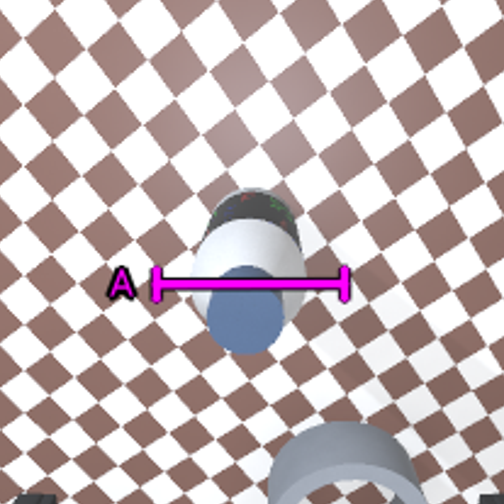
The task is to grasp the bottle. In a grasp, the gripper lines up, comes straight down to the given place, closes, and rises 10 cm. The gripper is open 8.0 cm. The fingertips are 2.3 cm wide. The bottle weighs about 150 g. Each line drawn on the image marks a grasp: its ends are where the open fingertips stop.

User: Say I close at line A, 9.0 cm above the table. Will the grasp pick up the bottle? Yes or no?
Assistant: Yes
